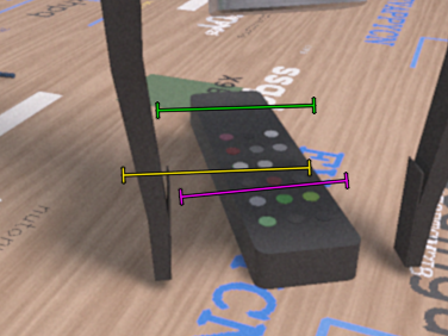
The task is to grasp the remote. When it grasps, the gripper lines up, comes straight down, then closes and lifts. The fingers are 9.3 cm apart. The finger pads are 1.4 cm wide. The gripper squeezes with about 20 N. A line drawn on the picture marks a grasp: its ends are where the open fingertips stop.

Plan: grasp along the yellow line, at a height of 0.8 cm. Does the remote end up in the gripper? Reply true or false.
true
